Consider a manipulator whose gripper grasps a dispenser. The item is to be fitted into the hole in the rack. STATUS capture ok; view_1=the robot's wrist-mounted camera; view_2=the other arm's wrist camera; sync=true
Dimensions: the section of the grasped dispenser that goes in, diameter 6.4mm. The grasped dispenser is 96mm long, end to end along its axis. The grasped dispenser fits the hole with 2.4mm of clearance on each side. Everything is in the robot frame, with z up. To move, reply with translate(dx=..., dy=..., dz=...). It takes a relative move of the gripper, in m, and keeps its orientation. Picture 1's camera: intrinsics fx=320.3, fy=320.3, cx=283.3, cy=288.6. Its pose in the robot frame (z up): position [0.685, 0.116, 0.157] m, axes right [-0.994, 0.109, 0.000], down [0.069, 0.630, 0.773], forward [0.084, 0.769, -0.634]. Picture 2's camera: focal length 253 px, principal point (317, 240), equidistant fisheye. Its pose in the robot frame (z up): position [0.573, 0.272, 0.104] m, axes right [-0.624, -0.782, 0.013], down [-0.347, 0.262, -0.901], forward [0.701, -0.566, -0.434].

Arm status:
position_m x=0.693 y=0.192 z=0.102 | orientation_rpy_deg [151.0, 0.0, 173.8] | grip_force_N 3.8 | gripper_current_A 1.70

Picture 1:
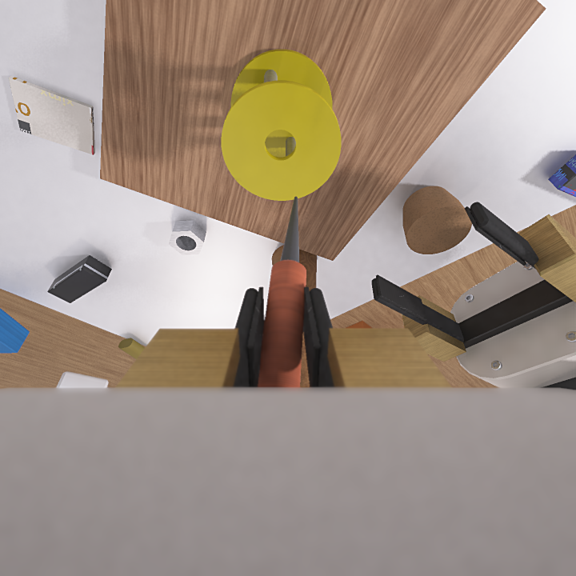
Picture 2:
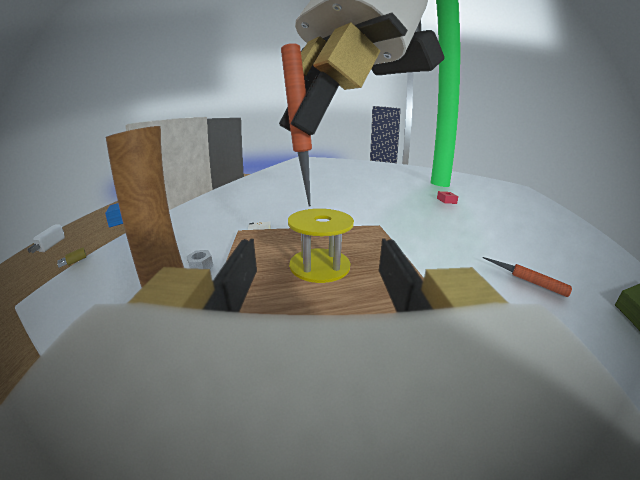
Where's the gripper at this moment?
x=0.693 y=0.192 z=0.102
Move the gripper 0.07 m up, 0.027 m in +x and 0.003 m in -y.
translate(dx=0.027, dy=-0.003, dz=0.070)
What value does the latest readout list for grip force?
3.8 N
